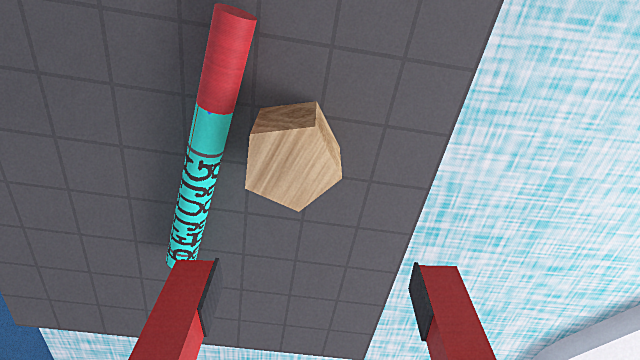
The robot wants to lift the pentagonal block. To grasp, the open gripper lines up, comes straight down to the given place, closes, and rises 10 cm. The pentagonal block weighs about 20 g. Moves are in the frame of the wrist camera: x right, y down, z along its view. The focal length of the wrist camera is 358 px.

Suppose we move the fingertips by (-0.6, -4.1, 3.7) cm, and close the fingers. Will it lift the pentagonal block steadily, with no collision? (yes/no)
yes

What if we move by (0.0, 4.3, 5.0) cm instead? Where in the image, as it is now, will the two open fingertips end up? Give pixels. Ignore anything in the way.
(251, 335) and (383, 338)

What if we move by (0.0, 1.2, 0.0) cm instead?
(222, 308) and (410, 312)

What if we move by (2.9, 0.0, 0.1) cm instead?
(310, 269) and (497, 273)
